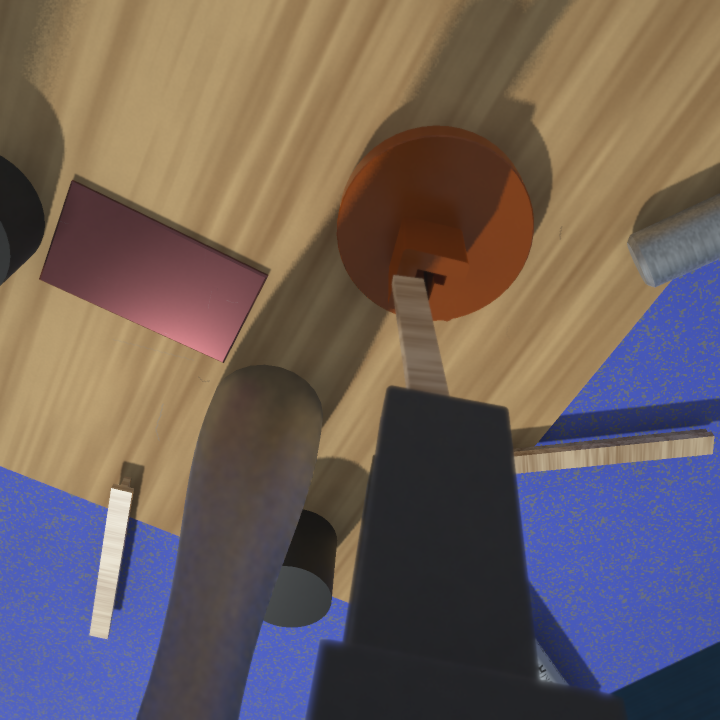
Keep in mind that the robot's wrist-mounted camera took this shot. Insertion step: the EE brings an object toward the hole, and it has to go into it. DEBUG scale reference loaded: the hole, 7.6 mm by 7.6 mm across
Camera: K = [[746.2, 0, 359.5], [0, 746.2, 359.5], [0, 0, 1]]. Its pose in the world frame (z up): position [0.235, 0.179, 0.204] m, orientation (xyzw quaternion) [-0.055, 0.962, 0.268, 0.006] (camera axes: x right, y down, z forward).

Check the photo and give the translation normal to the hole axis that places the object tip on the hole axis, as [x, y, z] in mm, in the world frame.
[-5.9, 1.1, 0.0]

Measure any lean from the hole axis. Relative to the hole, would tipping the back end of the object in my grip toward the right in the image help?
No

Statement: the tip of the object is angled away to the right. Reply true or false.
false

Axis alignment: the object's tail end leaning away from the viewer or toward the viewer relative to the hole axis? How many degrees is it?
away, 1.4°

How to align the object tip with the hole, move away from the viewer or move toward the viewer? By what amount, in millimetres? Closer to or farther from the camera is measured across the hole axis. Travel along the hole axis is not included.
away, 2.2 mm

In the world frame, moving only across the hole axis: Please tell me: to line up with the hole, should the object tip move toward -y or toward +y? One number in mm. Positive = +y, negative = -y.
1.1

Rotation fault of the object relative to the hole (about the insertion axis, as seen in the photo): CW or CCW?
CCW

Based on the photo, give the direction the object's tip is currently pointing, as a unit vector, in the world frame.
[0.07, -0.01, -1.00]
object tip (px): (405, 290)
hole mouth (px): (428, 286)
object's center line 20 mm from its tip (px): (412, 331)
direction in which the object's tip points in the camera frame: [-0.03, -0.53, 0.85]
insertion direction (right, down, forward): [0.04, -0.51, 0.86]
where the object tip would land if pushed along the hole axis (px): (405, 279)
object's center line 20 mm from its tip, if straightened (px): (406, 330)
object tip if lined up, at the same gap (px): (429, 297)
